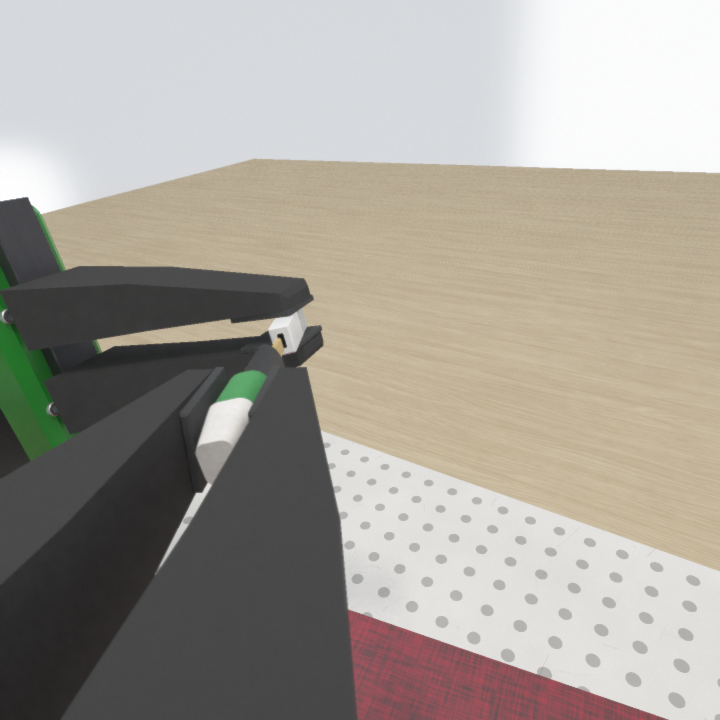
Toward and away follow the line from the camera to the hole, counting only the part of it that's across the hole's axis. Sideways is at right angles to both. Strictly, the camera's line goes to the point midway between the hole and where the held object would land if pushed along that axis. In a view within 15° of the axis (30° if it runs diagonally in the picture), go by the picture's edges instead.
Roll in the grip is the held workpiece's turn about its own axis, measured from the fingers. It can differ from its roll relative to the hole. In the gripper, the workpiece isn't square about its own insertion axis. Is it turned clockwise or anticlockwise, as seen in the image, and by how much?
anticlockwise, 11°
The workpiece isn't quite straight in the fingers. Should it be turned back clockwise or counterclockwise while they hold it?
It should be turned back clockwise, 11 degrees.
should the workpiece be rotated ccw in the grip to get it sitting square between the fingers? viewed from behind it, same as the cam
no
